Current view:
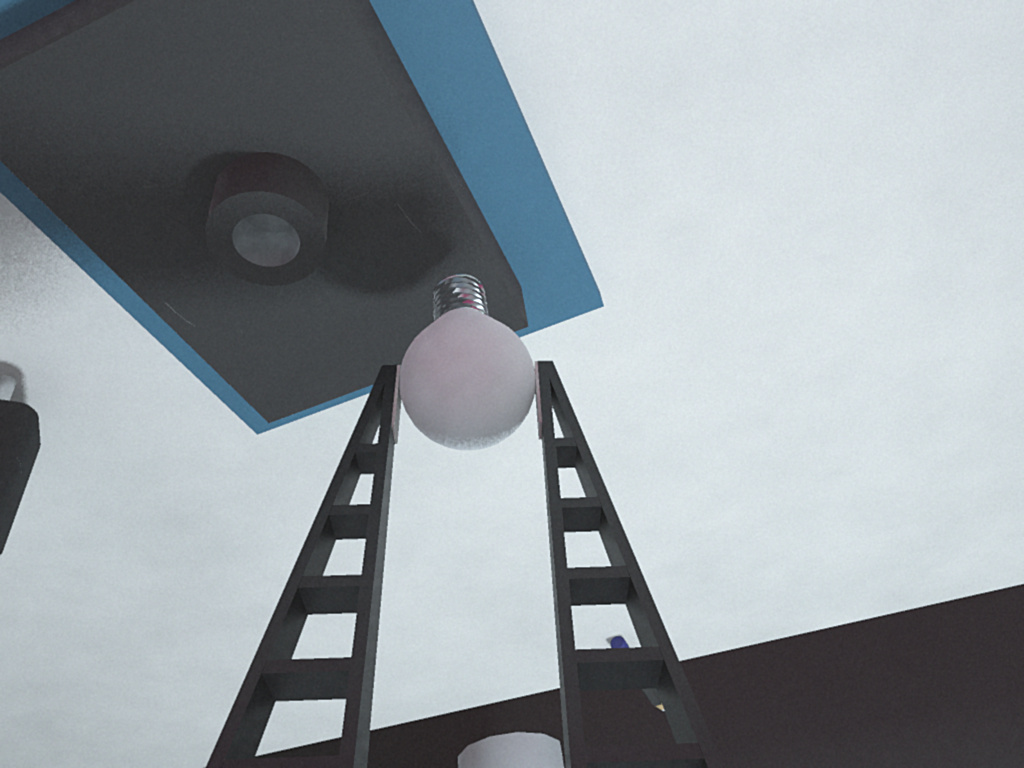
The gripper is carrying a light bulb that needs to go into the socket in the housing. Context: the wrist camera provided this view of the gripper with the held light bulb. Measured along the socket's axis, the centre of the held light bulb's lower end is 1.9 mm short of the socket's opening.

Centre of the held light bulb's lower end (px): [458, 293]
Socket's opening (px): [266, 240]
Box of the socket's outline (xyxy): [232, 213, 299, 266]
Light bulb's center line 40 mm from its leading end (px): [472, 428]
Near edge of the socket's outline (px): [263, 213]
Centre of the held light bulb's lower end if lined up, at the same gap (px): [265, 246]
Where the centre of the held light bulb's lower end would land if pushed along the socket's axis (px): [458, 287]
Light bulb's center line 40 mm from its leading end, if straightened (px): [472, 429]

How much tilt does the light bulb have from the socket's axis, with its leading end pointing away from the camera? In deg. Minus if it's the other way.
1

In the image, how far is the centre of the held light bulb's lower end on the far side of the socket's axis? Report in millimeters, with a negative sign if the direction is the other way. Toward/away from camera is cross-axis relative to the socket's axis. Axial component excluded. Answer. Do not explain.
11
